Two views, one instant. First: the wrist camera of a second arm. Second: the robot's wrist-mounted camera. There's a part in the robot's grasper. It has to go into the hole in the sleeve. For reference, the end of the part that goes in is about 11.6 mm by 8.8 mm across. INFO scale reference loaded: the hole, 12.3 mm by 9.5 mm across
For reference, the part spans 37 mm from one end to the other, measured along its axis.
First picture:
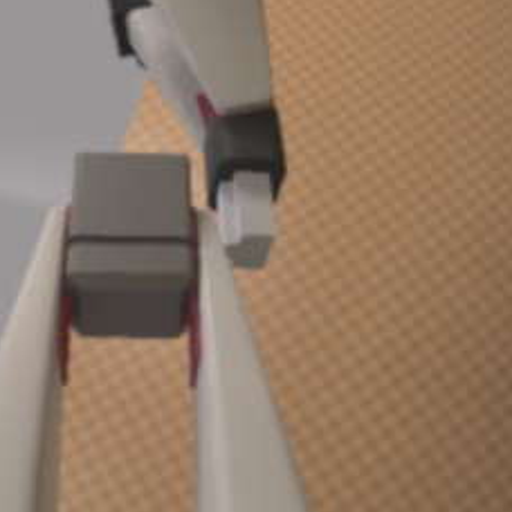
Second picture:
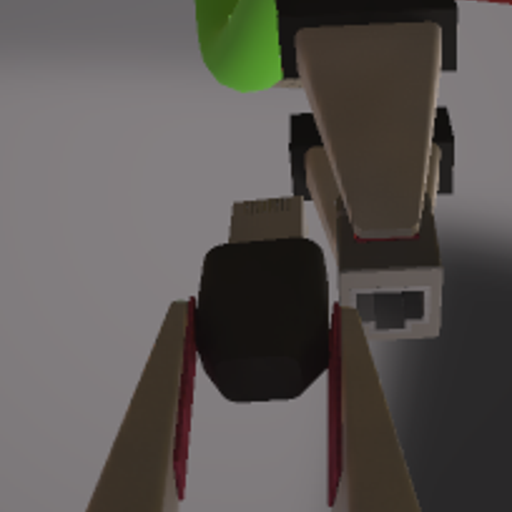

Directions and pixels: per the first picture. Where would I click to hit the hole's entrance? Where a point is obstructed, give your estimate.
(132, 187)

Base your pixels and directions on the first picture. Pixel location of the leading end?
(252, 253)

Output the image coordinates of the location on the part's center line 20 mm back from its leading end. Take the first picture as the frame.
(244, 170)

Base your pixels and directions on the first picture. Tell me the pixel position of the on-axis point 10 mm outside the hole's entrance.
(132, 142)

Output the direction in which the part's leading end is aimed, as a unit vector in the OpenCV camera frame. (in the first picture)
[-0.02, 0.75, -0.66]

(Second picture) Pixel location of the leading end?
(271, 213)

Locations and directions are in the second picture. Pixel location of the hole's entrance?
(390, 306)

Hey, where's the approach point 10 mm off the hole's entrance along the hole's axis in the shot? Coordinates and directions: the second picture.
(393, 346)

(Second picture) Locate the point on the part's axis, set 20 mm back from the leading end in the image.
(265, 295)

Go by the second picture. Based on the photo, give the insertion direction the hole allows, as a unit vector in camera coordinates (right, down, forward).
[0.07, -0.60, 0.80]

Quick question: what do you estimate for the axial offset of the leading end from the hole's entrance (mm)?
0

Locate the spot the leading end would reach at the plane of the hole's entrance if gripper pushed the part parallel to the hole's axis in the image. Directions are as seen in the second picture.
(271, 213)

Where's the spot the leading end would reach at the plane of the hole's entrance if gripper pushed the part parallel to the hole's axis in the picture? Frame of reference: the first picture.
(252, 254)

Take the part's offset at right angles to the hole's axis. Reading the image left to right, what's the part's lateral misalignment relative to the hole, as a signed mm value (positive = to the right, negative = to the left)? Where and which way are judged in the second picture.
-20 mm

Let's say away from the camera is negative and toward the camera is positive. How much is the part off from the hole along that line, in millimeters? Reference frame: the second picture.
+22 mm

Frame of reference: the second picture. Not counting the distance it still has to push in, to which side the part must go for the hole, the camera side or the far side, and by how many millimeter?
To the far side, 22 mm.

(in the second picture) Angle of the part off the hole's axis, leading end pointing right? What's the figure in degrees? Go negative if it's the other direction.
0

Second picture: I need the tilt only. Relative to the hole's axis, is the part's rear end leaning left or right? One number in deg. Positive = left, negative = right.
0

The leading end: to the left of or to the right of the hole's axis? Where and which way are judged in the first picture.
Right

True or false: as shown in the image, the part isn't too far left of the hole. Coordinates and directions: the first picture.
True
